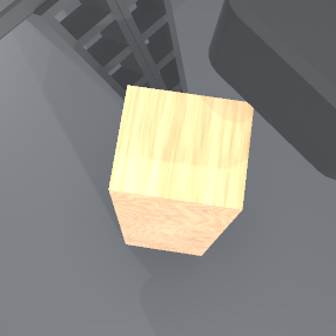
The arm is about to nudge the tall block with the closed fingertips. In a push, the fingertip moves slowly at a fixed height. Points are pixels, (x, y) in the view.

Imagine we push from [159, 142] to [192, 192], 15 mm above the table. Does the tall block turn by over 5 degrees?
Yes
